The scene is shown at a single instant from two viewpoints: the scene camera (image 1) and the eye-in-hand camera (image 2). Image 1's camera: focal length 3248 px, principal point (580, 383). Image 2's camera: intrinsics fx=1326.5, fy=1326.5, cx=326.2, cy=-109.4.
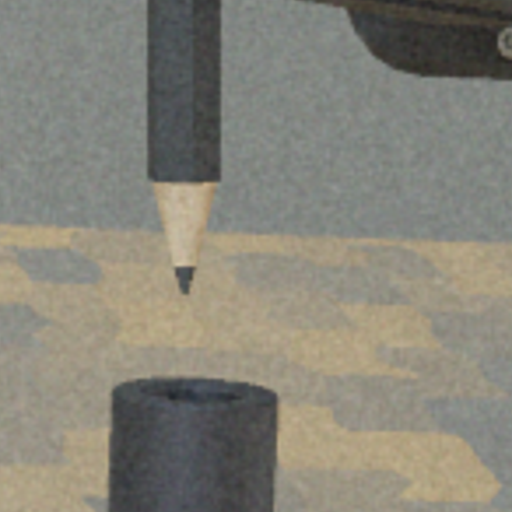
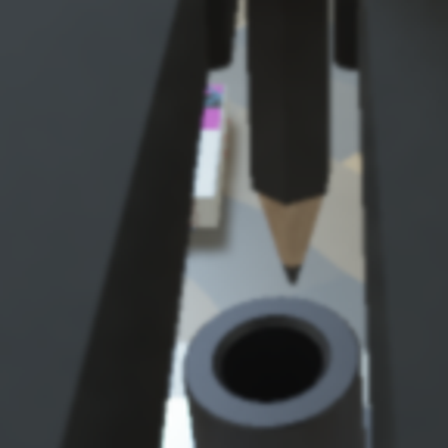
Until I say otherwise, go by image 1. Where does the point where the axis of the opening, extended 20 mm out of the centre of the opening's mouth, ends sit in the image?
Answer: (203, 230)

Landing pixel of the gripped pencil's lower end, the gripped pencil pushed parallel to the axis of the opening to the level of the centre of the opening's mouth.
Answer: (180, 386)

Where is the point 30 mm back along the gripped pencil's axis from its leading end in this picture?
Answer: (184, 50)

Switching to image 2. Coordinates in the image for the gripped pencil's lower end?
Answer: (292, 282)

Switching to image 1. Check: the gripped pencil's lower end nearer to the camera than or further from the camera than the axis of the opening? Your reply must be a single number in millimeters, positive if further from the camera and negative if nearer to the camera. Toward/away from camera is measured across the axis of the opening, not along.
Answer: 3

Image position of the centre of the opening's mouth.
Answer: (195, 391)

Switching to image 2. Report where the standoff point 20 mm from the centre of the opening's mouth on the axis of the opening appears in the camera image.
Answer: (257, 217)

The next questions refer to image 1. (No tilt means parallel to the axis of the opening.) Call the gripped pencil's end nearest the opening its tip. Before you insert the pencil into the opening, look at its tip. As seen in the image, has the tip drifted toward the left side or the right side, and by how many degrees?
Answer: The right side, 3 degrees

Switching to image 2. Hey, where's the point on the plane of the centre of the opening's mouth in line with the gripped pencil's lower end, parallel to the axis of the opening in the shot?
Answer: (299, 362)

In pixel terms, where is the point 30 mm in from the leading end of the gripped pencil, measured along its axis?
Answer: (289, 49)

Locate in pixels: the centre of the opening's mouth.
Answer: (271, 357)

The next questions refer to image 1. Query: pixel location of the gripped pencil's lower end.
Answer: (184, 294)

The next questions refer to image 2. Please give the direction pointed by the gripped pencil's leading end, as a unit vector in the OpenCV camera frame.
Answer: [0.00, 0.91, 0.42]

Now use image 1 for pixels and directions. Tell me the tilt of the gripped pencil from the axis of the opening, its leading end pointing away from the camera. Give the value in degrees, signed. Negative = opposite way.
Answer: -2

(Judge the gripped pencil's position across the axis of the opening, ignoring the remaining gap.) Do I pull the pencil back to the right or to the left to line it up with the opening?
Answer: right

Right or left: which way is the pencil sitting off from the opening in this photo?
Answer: left

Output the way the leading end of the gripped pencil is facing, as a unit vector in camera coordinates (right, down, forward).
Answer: [-0.01, 0.99, 0.14]
